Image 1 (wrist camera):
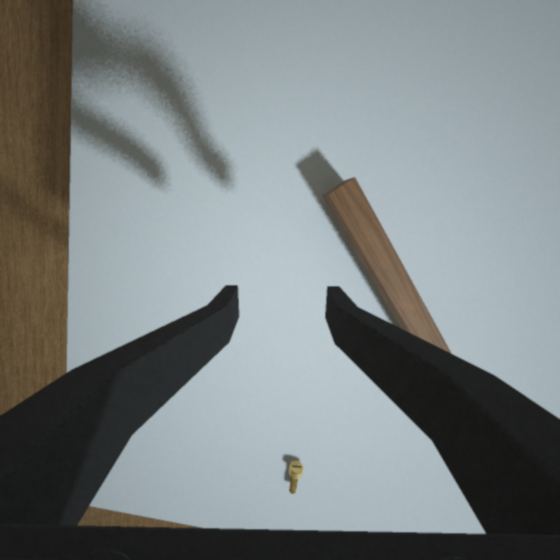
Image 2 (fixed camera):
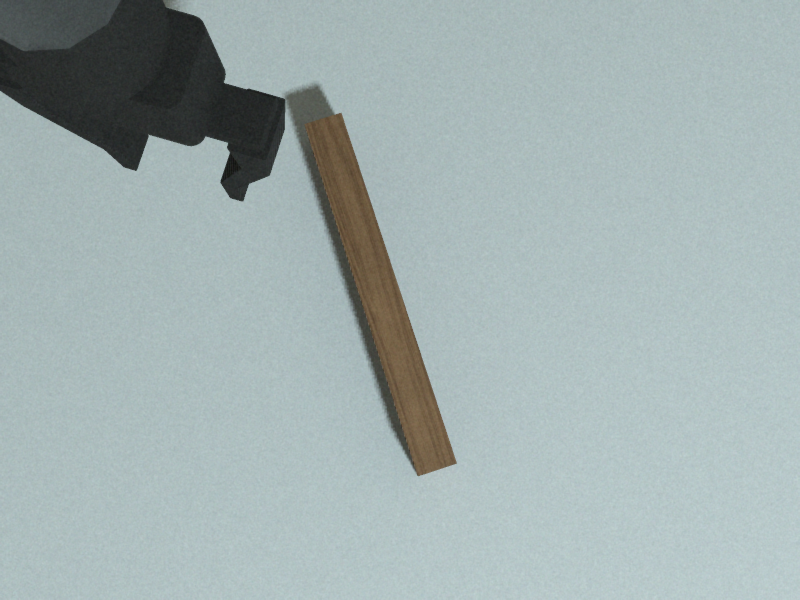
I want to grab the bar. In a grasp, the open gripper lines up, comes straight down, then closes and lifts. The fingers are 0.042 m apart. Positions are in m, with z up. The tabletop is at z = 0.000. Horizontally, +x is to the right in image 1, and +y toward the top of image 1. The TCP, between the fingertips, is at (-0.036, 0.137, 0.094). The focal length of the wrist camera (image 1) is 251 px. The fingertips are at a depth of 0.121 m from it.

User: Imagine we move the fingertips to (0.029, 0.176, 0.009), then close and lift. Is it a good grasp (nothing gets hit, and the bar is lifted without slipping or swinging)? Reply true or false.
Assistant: false

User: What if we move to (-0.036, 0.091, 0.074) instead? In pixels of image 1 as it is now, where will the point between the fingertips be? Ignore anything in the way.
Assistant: (282, 358)

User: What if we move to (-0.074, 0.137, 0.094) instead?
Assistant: (203, 301)

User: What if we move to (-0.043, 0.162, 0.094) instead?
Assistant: (268, 250)

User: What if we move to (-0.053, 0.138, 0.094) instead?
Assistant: (248, 300)

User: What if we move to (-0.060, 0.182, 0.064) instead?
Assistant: (238, 202)

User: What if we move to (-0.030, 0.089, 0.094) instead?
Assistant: (294, 383)

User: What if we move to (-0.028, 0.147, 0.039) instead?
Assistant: (295, 256)

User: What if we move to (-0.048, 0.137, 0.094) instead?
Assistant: (257, 301)
